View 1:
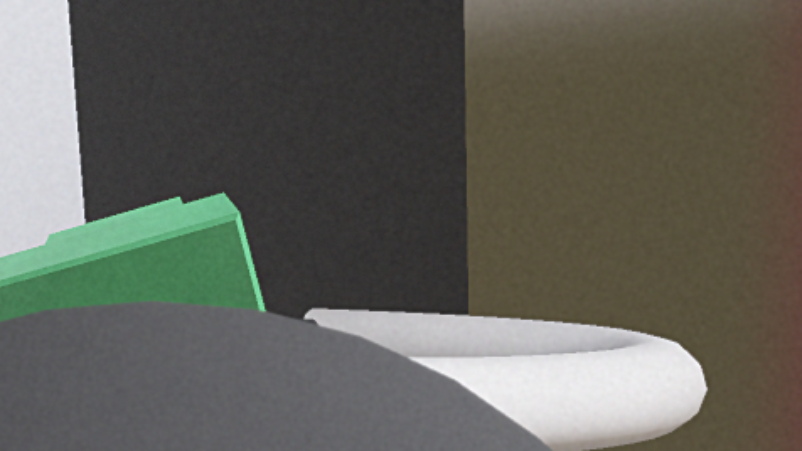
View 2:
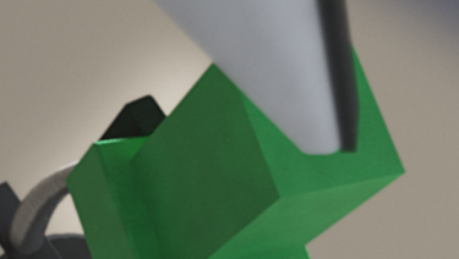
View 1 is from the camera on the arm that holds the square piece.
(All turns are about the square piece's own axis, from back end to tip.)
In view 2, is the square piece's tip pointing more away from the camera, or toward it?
toward
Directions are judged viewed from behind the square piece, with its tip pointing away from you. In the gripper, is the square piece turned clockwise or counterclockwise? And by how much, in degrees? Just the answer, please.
counterclockwise, 16°
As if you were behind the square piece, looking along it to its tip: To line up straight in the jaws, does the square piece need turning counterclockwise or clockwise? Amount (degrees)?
clockwise, 16°
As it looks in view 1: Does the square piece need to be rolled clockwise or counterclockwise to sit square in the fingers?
clockwise
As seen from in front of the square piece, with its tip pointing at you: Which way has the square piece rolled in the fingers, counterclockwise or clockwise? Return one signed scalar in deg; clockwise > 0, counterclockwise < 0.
16
